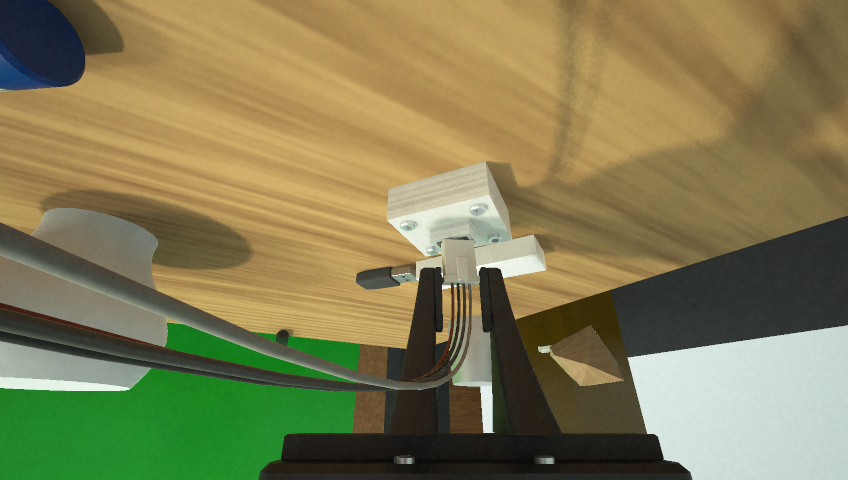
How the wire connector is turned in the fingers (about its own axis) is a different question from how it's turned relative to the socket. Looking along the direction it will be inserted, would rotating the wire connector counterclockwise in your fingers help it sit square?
Yes

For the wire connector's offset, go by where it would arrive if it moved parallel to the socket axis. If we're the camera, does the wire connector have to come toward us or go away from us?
away from us

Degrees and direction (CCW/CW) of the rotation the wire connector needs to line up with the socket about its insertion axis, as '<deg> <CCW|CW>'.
35 CCW

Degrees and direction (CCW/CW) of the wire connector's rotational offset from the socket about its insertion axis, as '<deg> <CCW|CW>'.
35 CW

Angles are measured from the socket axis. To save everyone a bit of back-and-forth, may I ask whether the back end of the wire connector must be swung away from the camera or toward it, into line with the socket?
Toward

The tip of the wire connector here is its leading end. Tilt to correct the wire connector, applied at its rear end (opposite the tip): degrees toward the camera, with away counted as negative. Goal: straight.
4°

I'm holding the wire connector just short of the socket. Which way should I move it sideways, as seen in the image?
Left.

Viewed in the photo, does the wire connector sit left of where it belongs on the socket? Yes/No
No
